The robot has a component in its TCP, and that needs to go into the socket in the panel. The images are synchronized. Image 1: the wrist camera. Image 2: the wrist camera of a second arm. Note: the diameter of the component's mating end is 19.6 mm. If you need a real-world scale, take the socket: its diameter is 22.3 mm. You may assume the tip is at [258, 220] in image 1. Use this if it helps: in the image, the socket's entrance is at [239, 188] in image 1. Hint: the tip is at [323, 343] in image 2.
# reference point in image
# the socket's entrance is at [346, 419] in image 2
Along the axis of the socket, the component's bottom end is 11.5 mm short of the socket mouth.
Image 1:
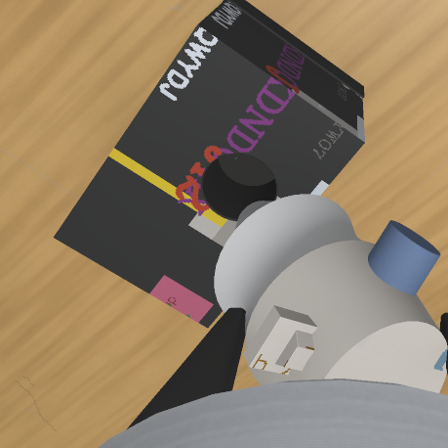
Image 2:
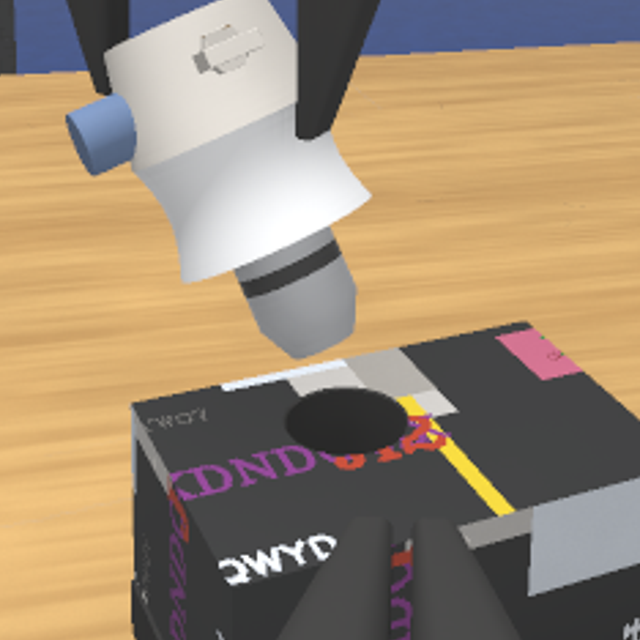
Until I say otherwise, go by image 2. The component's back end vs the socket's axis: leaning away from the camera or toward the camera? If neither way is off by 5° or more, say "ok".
away

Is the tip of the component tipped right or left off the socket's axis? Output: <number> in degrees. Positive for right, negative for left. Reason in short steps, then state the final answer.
Tip at [323, 343]
50 mm back along its center line: [215, 97]
If it were straight, that would be at [327, 88]
The difference has a component of 115.2 px left
At about 5.51 px/mm, that's 115.2 / 5.51 = 20.9 mm
Its back end leans asin(20.9 / 50) = 25° that way, so its tip points right
Answer: 25

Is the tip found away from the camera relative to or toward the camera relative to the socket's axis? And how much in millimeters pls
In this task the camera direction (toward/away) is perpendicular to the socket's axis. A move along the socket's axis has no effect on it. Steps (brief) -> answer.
Image 2: tip at [323, 343], socket at [346, 419]
Image 1: tip at [258, 220], socket at [239, 188]
Let g be the gap along the axis, d the offset away from image 2's camera, and s the offset to the right in image 2
s ≈ -4.4 mm
In image 2 it looks 13.4 mm out along the axis: 0.86 g + 0.52 d = 13.4
In image 1 it looks 8.1 mm across the axis (right is positive): 0.77 d - 0.63 s = 8.1
Solving: g = 11.4 mm, d = 6.9 mm
Answer: away, 6.9 mm
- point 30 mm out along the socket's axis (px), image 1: [217, 247]
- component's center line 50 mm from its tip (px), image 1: [342, 338]
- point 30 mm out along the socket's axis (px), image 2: [349, 269]
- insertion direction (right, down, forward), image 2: [-0.02, 0.97, 0.25]
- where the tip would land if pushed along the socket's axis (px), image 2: [323, 399]
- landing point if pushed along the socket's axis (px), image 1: [263, 199]

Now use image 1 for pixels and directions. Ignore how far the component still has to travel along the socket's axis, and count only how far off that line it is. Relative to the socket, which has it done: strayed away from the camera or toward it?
away
